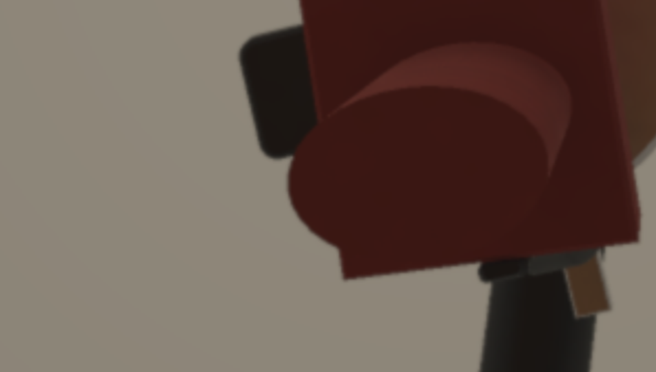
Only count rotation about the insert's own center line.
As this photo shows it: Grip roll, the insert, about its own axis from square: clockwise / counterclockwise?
clockwise
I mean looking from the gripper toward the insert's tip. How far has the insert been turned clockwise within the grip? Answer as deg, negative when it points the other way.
-5
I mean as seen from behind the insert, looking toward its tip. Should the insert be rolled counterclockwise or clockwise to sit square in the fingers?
clockwise
